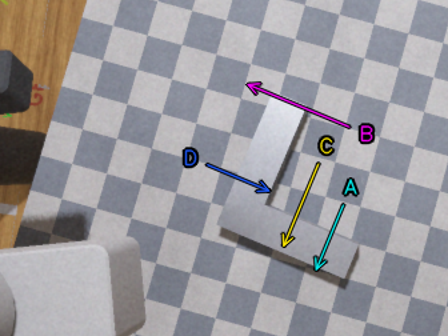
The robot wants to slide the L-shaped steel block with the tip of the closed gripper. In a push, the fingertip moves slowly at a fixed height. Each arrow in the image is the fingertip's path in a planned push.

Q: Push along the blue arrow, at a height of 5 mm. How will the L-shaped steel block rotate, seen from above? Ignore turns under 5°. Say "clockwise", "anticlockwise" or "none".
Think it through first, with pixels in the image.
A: The push goes from [207, 164] to [268, 190].
In the image, it goes mostly right.
The center of mass is at [280, 196].
The push's line passes through the center of mass.
Pushing right, through the center of mass, slides it with almost no turn.
Answer: none
